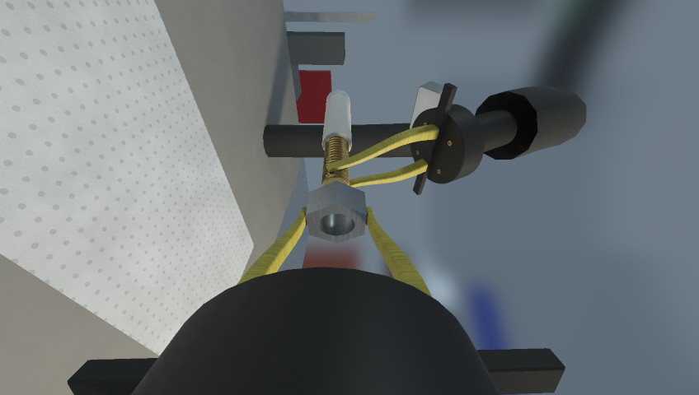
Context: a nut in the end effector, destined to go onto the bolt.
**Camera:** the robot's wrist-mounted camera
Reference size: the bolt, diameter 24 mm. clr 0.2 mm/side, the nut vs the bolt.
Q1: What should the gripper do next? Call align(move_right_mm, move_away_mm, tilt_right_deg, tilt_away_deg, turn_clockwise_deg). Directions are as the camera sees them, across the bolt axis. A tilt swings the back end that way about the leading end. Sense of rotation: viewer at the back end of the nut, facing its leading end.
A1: align(-1.6, 9.9, 0, 0, 0)
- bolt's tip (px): (335, 188)
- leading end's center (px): (337, 202)
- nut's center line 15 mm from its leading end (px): (336, 218)
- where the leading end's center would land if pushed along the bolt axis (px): (337, 179)
